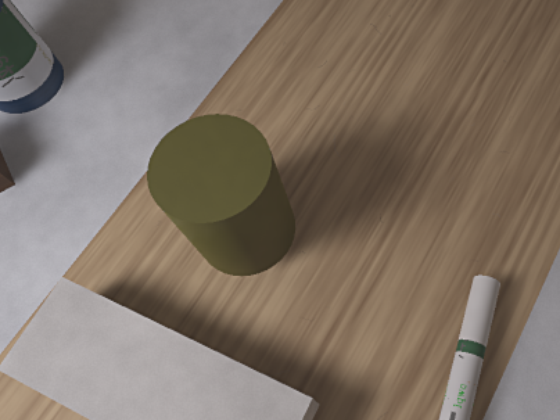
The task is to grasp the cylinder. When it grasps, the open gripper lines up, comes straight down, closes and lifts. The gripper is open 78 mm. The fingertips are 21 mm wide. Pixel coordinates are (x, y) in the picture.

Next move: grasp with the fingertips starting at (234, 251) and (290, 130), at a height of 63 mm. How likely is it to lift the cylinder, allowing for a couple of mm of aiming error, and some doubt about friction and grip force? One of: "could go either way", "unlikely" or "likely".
could go either way
